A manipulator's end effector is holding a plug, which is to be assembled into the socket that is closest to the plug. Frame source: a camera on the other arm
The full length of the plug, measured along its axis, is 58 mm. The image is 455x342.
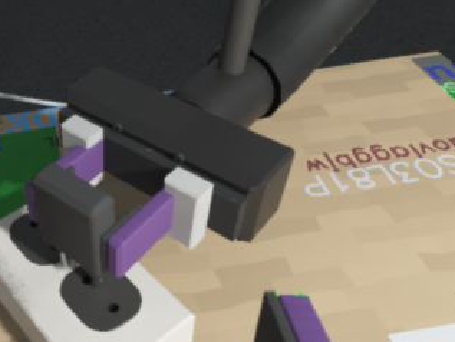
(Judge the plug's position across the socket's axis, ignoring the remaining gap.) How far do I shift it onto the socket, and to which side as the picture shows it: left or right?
7.4 mm to the right
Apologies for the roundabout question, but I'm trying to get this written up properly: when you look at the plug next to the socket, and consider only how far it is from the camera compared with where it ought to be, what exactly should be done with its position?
Move it closer to the camera
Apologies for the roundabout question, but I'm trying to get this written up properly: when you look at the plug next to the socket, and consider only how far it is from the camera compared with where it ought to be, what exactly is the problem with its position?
It's too far from the camera
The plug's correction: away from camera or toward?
Toward the camera.
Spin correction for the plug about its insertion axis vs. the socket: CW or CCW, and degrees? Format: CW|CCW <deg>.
CW 12
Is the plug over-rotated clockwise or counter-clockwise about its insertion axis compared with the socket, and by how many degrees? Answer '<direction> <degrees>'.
counter-clockwise 12
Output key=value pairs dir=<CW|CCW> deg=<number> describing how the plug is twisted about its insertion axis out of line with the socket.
dir=CCW deg=12
